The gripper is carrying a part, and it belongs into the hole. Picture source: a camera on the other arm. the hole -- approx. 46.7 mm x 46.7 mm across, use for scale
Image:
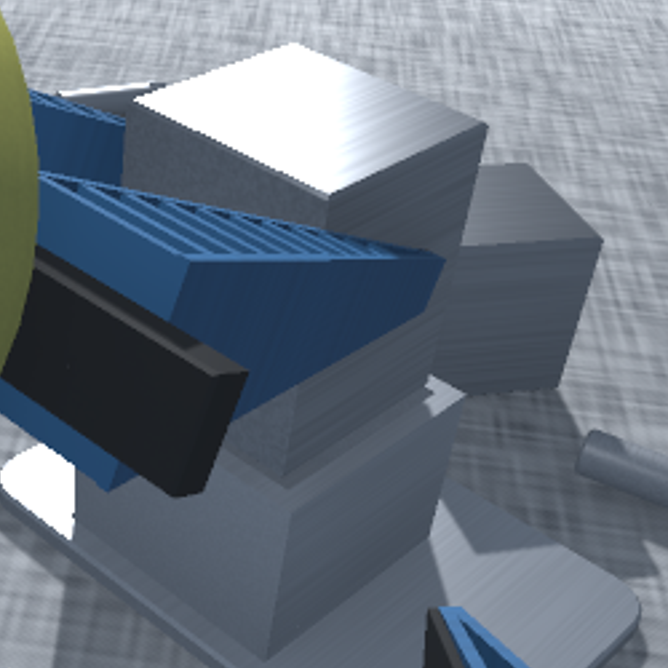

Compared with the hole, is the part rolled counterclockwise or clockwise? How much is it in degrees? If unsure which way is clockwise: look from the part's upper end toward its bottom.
0 degrees
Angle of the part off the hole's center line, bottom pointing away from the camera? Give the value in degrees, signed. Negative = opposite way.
0
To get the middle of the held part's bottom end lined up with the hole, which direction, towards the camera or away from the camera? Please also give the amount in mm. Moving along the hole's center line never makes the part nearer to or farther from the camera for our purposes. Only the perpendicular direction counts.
away, 0.5 mm
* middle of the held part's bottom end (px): (269, 377)
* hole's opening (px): (274, 383)
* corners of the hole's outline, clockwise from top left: (110, 374), (262, 296), (436, 392), (288, 490)
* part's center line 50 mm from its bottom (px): (303, 150)
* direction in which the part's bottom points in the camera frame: [-0.07, 0.81, 0.59]
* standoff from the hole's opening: 1.7 mm
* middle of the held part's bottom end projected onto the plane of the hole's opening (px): (268, 384)
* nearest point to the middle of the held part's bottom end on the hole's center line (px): (275, 377)
